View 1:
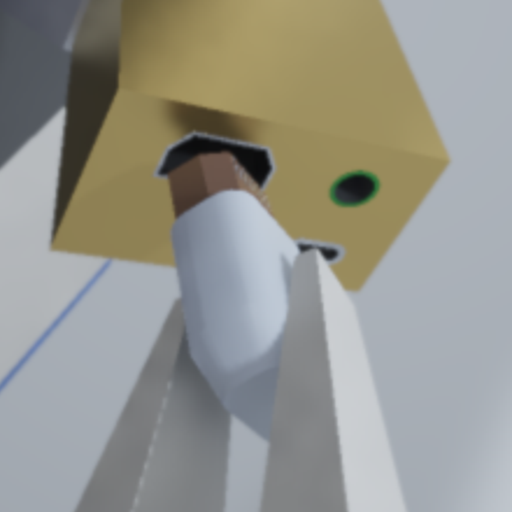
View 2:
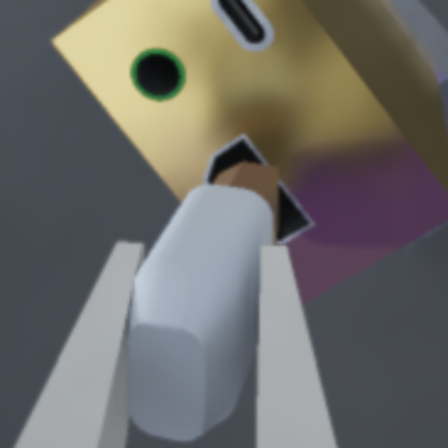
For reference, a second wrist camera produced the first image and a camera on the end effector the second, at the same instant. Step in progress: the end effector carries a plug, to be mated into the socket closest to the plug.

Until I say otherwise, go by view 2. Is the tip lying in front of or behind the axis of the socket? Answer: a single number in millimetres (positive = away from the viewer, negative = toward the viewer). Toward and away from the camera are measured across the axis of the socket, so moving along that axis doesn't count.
-0.1
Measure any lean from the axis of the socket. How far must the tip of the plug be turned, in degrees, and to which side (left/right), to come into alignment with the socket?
6.1 degrees, left
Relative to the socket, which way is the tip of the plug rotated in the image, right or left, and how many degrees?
Right, 6.1 degrees
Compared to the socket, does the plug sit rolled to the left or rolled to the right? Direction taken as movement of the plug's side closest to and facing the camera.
Right
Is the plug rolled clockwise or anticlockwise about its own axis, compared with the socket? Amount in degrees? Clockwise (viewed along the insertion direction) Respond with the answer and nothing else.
Clockwise, 38.2°
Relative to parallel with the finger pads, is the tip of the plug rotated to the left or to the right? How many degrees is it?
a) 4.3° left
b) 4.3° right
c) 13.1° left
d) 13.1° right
d
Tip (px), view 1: (223, 189)
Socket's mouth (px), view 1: (220, 163)
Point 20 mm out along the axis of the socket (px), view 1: (233, 278)
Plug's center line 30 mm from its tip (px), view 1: (271, 378)
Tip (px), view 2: (248, 213)
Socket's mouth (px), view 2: (253, 195)
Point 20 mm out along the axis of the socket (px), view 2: (229, 279)
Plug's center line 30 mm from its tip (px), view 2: (176, 360)
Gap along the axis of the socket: 5.0 mm
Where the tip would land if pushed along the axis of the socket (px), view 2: (253, 195)
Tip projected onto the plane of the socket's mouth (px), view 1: (220, 163)
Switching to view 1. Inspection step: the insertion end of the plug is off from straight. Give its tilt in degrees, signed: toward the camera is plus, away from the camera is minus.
-2.6°
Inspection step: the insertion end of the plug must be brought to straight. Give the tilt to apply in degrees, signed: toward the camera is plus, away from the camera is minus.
2.6°
